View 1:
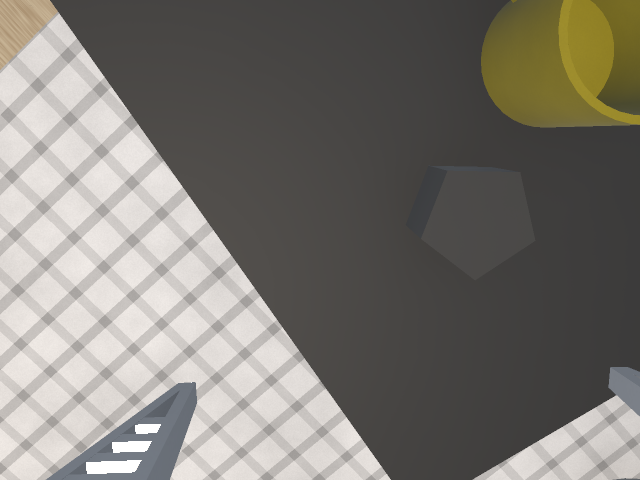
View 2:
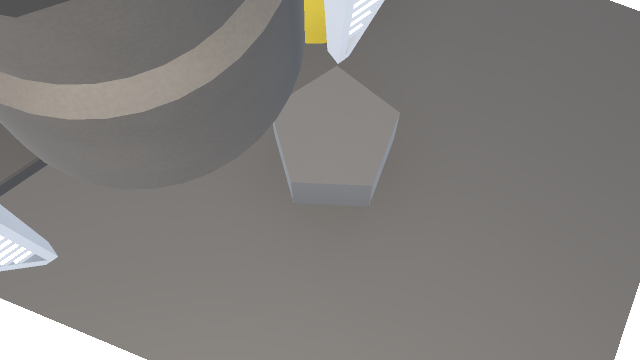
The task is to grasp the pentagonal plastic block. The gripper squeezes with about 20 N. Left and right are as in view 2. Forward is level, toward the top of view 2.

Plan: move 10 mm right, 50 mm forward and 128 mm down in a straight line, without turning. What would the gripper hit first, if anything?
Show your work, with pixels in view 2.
Path of the gripper's tip: [196, 150] to [259, 121]
Height above the table: 183 mm to 55 mm
Nothing is in the way.
Answer: Nothing
